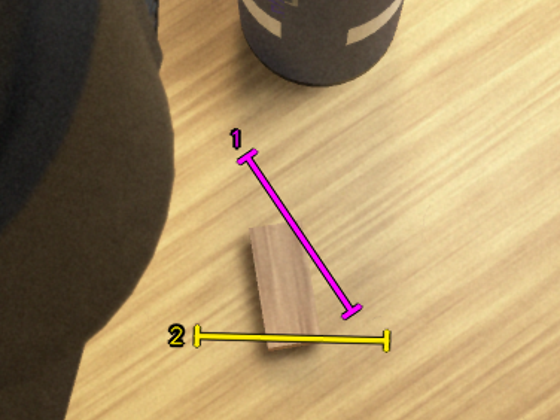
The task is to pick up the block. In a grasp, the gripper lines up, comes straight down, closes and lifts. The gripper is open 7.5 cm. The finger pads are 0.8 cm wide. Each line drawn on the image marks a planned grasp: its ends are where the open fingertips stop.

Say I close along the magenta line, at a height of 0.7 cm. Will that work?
No.
